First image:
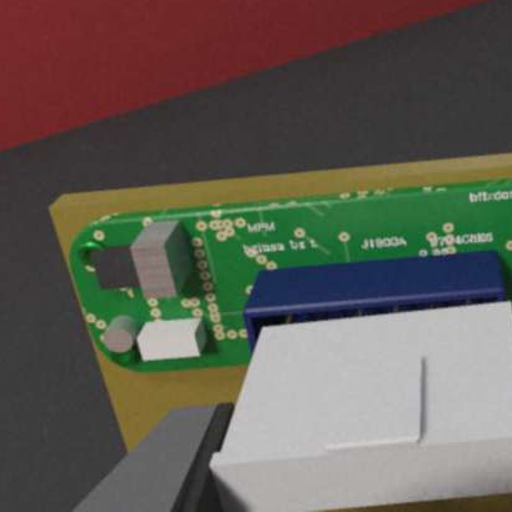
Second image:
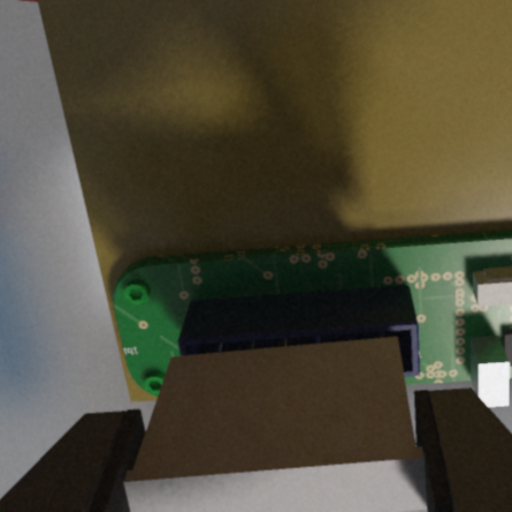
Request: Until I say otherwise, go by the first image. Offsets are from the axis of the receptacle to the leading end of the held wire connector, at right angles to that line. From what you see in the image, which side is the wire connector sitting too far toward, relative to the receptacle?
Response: The right
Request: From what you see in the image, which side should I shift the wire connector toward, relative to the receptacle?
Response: The left
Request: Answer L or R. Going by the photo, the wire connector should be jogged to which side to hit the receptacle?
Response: L
